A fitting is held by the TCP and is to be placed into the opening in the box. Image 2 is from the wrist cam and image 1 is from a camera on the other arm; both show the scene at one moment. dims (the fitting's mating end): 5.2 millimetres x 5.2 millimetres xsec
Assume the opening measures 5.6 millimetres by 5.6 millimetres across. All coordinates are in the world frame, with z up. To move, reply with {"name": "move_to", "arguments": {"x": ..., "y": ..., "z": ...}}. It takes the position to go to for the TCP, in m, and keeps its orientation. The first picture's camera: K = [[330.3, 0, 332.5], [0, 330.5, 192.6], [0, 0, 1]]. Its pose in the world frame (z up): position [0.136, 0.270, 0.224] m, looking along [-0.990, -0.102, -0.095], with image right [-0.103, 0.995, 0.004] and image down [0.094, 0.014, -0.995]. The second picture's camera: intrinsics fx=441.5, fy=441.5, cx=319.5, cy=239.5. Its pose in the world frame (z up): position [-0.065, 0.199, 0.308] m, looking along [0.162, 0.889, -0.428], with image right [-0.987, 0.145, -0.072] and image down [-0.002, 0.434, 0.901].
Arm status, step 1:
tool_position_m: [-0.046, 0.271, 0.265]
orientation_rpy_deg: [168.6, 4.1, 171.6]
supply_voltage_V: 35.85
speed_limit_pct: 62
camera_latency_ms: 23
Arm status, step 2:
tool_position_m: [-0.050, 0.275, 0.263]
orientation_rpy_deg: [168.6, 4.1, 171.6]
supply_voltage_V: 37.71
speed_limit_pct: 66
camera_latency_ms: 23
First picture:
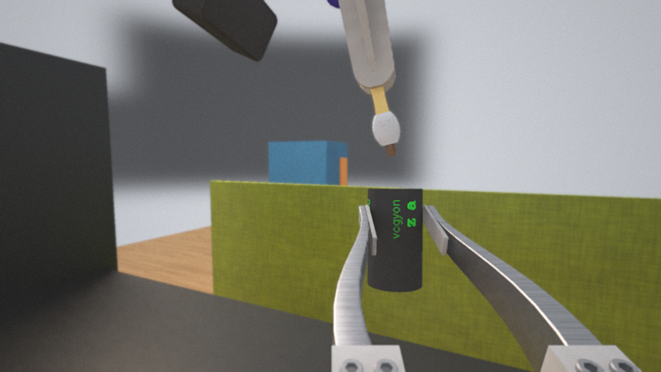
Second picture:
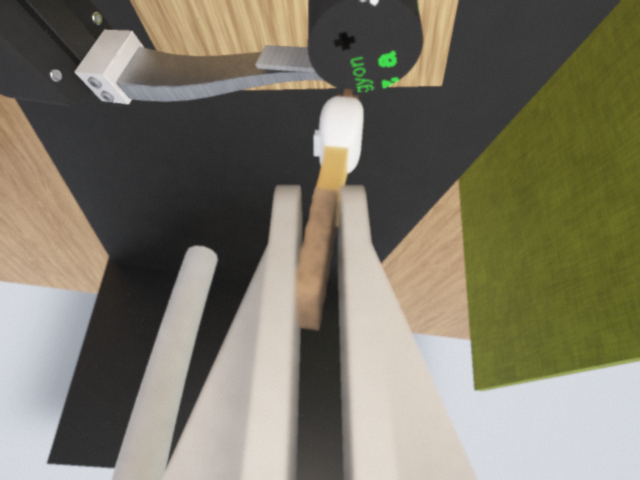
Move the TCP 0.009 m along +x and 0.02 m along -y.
{"name": "move_to", "arguments": {"x": -0.041, "y": 0.255, "z": 0.263}}
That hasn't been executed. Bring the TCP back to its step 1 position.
{"name": "move_to", "arguments": {"x": -0.046, "y": 0.271, "z": 0.265}}
